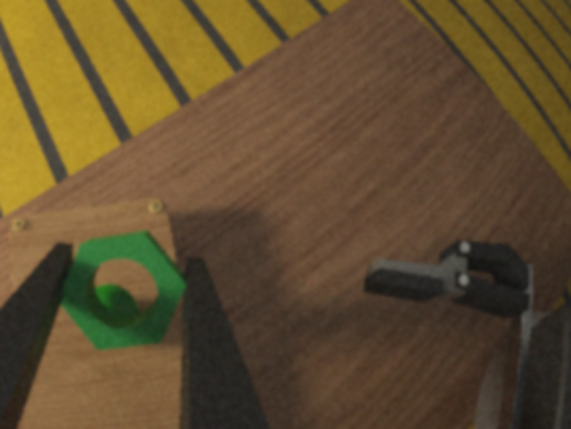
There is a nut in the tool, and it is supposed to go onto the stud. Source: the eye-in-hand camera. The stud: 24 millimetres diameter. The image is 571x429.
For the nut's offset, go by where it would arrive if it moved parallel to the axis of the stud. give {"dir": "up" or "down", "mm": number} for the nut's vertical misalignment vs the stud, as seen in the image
{"dir": "up", "mm": 10}

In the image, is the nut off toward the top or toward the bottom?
Top

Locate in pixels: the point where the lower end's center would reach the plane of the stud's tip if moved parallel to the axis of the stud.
[127, 287]

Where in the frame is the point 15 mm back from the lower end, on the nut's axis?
[122, 291]

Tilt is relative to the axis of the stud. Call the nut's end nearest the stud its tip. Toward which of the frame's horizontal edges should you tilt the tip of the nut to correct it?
Toward the bottom edge

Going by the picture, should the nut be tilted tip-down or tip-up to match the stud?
tip-down

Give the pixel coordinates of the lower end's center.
[127, 283]

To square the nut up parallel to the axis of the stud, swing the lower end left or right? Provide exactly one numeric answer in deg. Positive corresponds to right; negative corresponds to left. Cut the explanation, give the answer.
-5

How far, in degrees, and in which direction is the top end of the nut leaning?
5° to the left

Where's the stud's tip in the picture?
[108, 311]

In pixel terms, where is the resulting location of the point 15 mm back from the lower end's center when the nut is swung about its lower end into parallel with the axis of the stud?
[125, 276]
